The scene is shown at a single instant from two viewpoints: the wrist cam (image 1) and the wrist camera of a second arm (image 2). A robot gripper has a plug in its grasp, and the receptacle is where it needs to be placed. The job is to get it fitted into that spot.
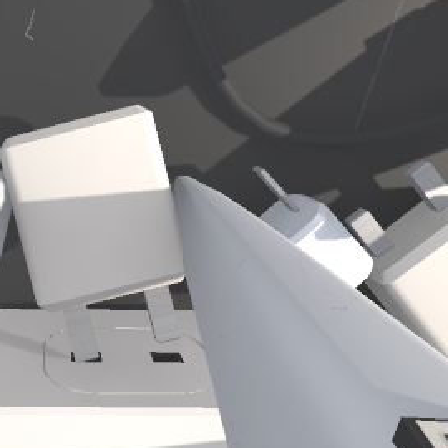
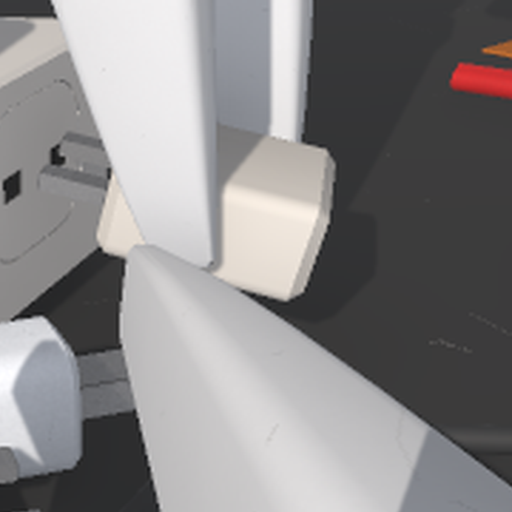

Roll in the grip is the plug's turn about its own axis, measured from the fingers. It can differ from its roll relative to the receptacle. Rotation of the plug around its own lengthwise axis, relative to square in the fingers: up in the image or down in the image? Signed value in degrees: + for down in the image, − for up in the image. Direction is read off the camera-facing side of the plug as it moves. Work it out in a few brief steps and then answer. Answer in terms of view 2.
Across its tip, its midline runs from (49, 166) to (53, 150)
Square in the fingers, that would run from (49, 166) to (53, 150)
So it's rolled about 0°
So: 0

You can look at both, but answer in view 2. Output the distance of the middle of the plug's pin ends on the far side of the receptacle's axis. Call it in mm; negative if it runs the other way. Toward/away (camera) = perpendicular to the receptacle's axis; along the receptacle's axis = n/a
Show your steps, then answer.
View 2: tip at (51, 158), receptacle at (35, 171)
View 1: tip at (127, 349), receptacle at (126, 357)
Let g be the gap along the axis, d the offset away from view 2's camera, and s the offset downward in view 2
s ≈ -3.3 mm
In view 2 it looks 3.2 mm out along the axis: 0.89 g + 0.46 d = 3.2
In view 1 it looks 0.2 mm across the axis (right is positive): -0.98 d + 0.21 s = 0.2
Solving: g = 4.1 mm, d = -0.9 mm
So: -0.9

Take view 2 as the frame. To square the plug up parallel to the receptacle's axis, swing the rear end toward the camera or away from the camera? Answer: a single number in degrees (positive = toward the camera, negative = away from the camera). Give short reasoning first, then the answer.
If it were straight, the plug would be seen about 63° from end-on
It's seen about 82° from end-on
Its rear end leans 82 - 63 = 19° away from the camera, so its tip points toward the camera
So: +19

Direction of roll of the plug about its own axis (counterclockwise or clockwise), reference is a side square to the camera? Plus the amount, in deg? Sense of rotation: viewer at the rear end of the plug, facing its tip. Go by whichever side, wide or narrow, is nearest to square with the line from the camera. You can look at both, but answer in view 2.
Counterclockwise, 22 degrees

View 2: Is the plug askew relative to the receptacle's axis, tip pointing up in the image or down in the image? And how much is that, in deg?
Up, 7 degrees

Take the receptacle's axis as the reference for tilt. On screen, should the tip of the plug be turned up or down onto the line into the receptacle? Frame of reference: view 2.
down

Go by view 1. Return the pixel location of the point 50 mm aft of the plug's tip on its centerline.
(82, 166)

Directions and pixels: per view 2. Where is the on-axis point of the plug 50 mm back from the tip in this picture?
(269, 213)

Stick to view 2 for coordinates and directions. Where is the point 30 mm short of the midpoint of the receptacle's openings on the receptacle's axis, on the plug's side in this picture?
(156, 186)

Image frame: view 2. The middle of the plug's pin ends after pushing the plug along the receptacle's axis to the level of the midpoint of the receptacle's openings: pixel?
(36, 157)

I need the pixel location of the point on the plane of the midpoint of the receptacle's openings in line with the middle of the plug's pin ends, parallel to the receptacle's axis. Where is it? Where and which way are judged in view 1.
(126, 363)
